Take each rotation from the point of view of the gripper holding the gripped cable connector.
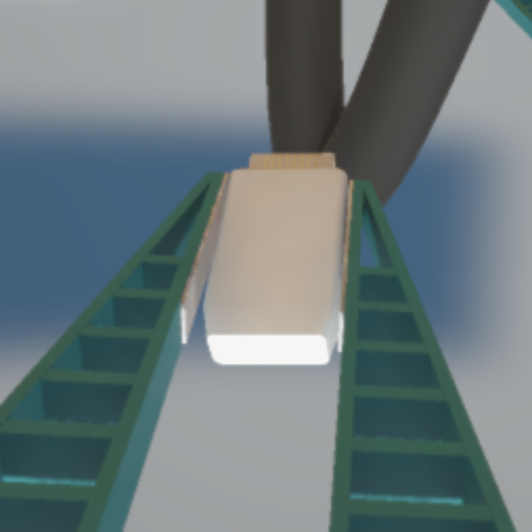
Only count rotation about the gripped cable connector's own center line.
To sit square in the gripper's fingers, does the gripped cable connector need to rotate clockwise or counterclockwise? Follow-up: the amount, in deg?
5.5° clockwise
